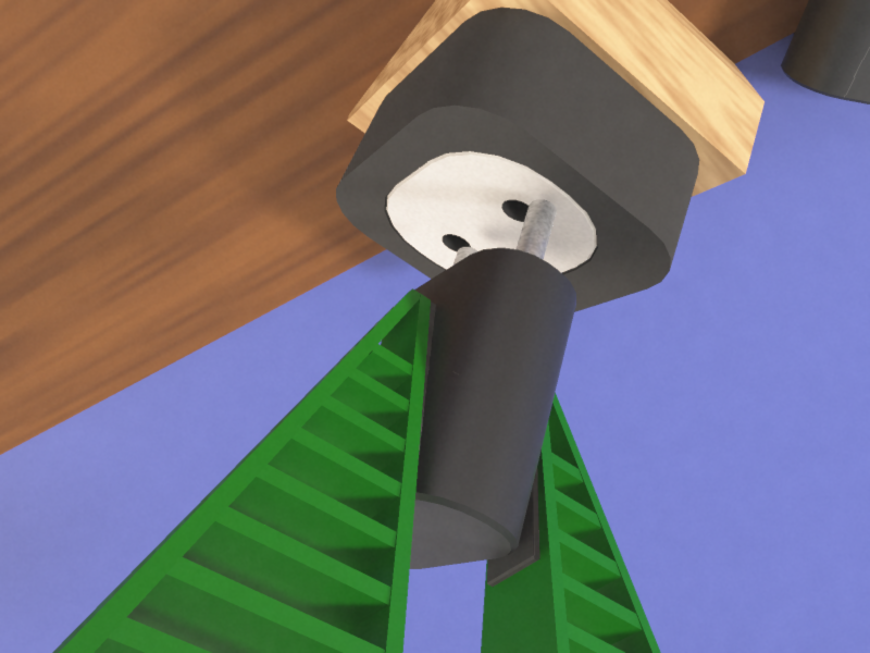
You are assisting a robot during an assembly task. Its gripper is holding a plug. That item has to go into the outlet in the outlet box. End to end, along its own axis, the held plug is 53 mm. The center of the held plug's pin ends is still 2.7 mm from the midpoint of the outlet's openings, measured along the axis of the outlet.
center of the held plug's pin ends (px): (504, 231)
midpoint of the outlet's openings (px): (485, 228)
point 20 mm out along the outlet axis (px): (444, 326)
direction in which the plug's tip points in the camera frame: [0.28, -0.80, 0.52]
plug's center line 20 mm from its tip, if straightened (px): (463, 334)
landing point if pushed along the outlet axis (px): (510, 218)

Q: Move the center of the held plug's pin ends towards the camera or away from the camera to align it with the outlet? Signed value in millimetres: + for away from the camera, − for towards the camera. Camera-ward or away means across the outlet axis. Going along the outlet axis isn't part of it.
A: 5.7

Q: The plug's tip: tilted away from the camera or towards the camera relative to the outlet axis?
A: away

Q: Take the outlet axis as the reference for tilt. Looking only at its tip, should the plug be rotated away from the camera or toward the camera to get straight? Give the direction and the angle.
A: Toward the camera, 8°

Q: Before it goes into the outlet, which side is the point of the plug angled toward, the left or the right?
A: It's angled toward the left.

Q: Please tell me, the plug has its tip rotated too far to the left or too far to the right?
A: Too far to the left.

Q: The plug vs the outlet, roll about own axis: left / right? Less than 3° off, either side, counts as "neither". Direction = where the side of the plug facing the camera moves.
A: neither

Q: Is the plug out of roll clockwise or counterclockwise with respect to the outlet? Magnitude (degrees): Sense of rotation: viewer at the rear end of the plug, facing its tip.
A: 1° clockwise

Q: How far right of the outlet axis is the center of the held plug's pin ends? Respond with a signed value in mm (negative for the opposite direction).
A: 3.2

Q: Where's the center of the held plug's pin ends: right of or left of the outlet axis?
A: right

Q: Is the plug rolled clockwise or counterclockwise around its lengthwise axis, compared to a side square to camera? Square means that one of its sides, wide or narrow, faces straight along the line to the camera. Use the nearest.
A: clockwise
